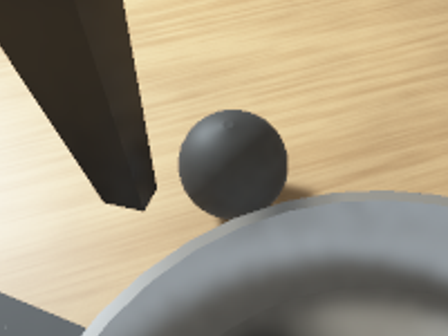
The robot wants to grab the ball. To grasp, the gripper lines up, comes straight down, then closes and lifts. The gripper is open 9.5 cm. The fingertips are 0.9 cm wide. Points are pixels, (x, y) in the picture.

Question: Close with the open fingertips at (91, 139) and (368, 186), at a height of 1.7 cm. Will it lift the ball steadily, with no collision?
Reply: Yes
